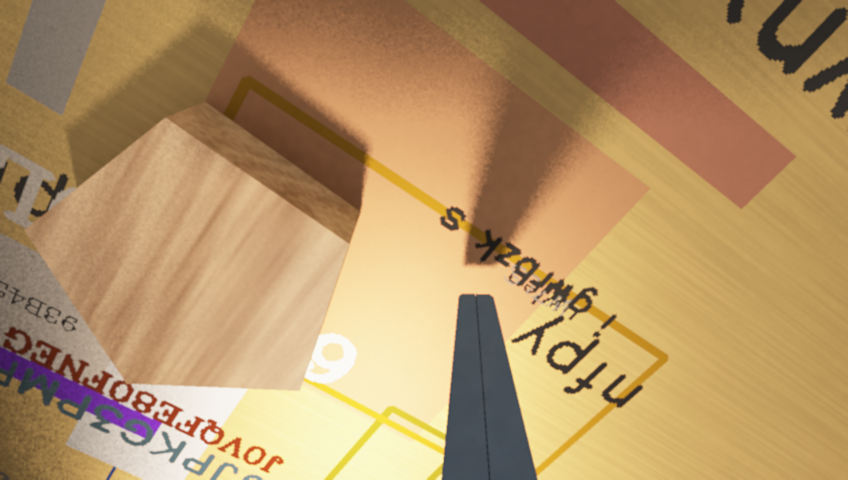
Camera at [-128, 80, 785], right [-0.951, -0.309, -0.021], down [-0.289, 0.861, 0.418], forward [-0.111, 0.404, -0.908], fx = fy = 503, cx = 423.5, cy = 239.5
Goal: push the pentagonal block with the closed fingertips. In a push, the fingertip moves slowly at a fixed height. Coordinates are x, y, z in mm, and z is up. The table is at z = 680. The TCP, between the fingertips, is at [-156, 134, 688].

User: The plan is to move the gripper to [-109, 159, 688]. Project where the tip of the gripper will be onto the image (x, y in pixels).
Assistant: [251, 335]

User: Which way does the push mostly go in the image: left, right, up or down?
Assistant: left

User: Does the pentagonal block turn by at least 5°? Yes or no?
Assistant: Yes

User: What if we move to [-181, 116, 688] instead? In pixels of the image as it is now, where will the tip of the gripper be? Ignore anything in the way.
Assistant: [612, 268]

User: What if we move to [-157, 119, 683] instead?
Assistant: [504, 238]
